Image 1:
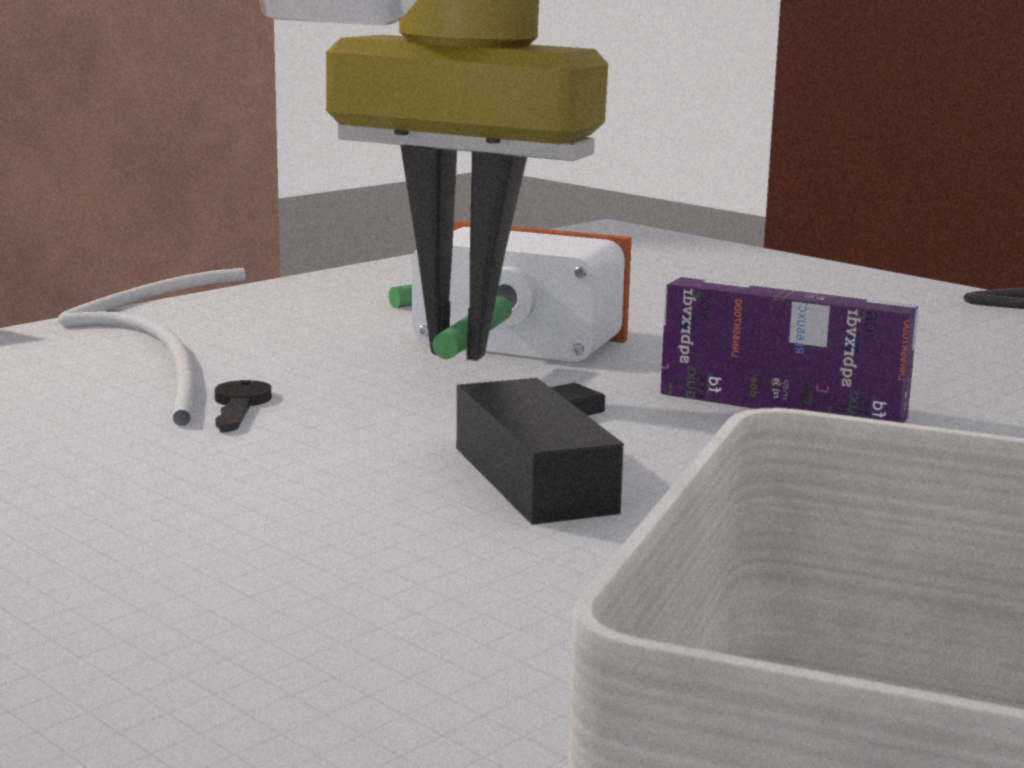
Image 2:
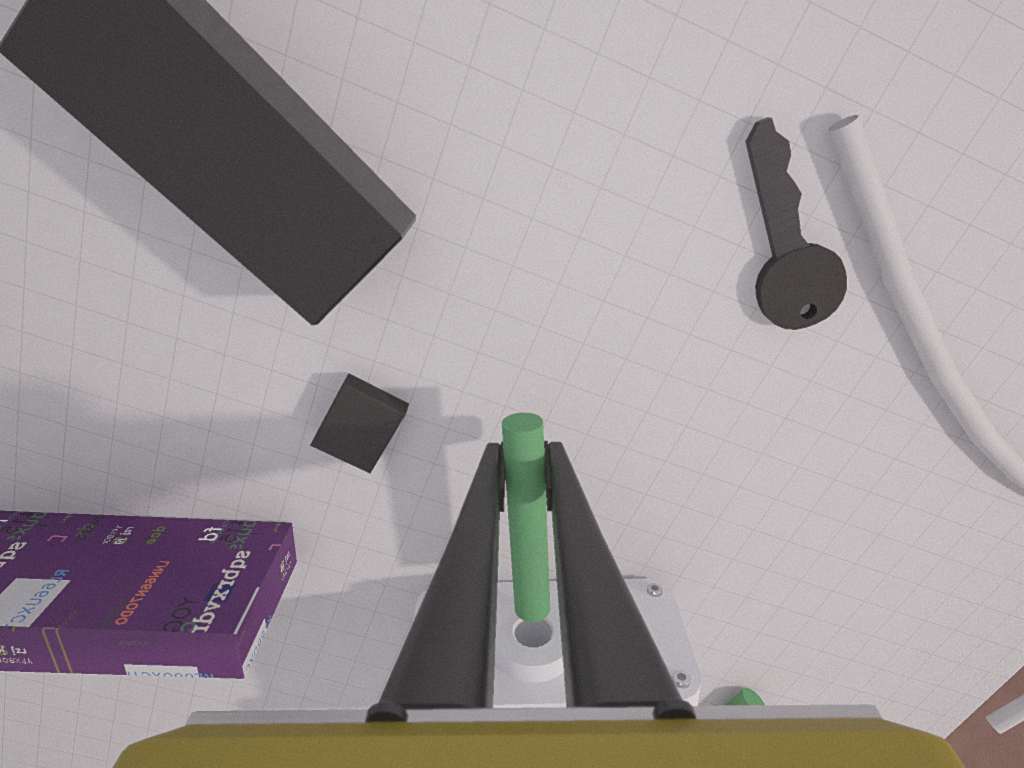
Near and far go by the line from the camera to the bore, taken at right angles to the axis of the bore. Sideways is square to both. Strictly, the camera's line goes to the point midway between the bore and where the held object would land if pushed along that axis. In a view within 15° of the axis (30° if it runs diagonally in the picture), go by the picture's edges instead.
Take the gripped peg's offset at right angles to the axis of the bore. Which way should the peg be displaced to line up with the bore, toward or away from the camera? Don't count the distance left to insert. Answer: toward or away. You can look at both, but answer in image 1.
toward
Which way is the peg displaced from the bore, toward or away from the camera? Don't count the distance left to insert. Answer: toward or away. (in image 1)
away
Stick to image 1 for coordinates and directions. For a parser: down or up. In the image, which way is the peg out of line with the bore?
down
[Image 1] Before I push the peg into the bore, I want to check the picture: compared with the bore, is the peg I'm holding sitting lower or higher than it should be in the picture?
lower
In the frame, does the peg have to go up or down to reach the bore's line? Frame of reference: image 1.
It has to go up in the frame.
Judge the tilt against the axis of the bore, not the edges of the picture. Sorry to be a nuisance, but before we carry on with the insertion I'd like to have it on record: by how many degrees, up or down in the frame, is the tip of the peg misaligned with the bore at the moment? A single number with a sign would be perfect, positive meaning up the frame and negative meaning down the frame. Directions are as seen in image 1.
+2°
